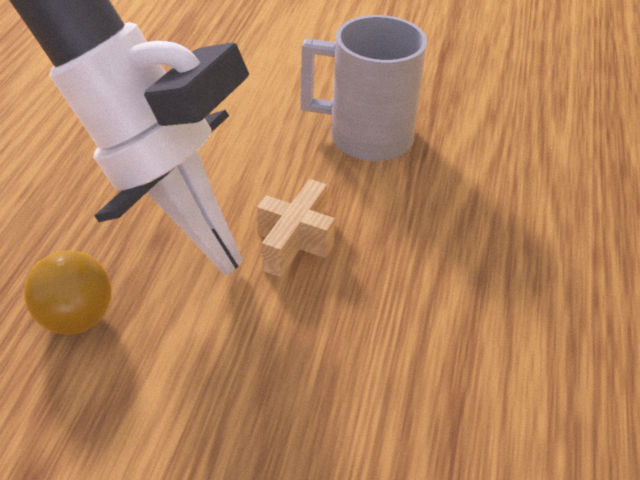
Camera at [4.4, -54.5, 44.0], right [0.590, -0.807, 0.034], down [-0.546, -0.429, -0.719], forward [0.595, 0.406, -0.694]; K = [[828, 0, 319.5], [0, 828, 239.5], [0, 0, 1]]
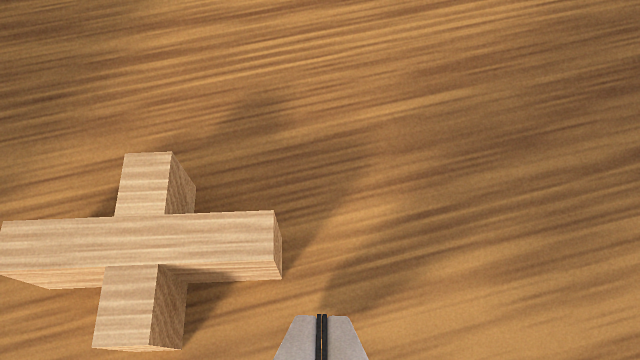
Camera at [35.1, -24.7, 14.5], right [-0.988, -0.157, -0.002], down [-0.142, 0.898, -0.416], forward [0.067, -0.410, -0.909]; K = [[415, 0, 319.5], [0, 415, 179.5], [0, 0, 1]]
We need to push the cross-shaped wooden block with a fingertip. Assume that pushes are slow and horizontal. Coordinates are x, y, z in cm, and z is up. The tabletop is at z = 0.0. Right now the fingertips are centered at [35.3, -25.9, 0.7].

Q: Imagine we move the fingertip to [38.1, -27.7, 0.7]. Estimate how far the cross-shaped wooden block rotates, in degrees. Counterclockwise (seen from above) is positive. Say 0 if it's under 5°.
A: 13
